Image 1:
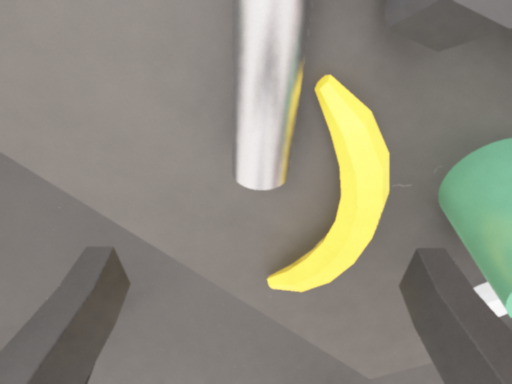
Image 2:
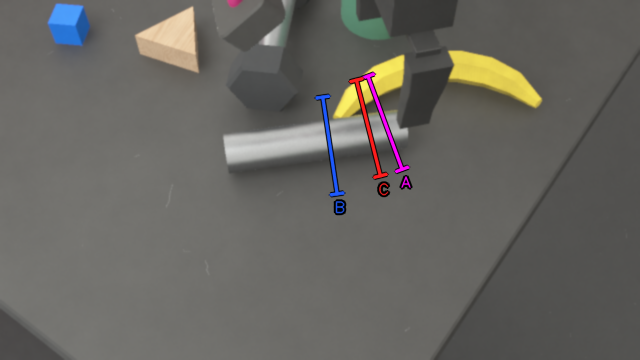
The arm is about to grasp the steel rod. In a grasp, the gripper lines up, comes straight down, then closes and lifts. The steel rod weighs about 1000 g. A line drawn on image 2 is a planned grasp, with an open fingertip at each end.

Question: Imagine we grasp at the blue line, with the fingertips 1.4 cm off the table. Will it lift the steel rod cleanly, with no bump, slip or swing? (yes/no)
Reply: yes
